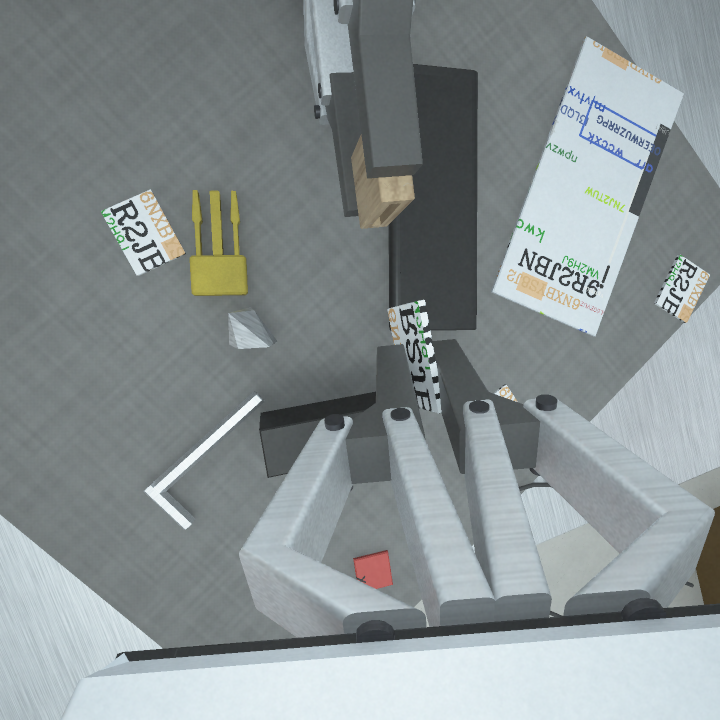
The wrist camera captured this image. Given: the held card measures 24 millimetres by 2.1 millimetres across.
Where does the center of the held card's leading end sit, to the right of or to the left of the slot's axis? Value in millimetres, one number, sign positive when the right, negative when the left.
2.5
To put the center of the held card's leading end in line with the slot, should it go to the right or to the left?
Left
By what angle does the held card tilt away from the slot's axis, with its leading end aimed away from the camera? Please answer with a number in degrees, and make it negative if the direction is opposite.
-1
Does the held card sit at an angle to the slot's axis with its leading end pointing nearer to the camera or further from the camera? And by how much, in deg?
1° nearer
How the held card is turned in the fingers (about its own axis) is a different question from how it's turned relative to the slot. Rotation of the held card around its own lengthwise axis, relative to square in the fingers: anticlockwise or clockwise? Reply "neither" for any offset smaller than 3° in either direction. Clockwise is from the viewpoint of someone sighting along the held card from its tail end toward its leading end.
Clockwise
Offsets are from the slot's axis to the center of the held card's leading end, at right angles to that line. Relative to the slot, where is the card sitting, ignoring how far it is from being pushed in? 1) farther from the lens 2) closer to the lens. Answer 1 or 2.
2
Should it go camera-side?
No.
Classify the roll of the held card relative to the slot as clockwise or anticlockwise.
Clockwise
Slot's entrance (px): (384, 215)
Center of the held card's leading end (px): (404, 304)
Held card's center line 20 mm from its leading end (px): (416, 369)
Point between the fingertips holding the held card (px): (417, 361)
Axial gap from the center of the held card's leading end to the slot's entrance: 27.7 mm
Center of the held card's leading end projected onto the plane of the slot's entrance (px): (392, 211)
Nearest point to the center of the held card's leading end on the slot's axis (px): (396, 306)
